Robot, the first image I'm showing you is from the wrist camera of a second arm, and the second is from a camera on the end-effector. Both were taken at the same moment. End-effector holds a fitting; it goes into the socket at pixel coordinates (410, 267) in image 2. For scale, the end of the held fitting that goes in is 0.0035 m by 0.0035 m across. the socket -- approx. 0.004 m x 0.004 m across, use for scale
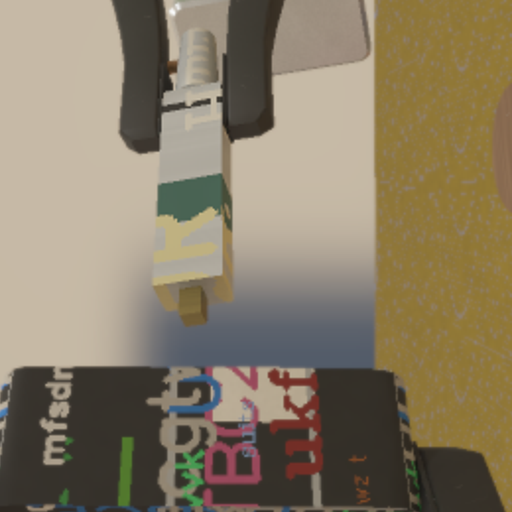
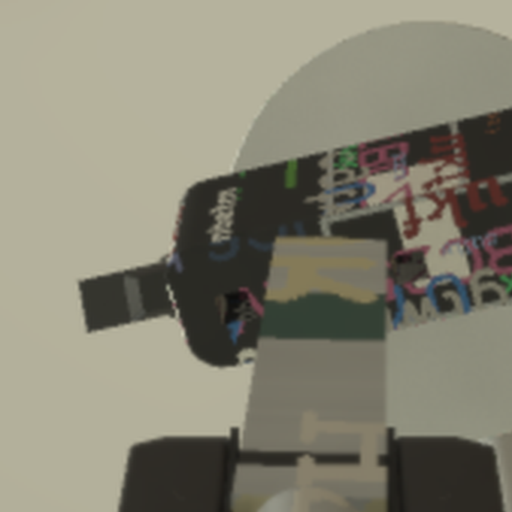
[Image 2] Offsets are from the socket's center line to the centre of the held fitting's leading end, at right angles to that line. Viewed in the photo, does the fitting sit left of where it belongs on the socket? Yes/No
Yes
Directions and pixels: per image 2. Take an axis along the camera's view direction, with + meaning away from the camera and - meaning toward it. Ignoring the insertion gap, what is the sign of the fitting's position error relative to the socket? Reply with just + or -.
-
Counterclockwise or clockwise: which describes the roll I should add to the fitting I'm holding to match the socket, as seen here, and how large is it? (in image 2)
Counterclockwise, 15°.
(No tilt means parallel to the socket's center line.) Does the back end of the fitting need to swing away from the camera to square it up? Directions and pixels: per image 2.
Yes
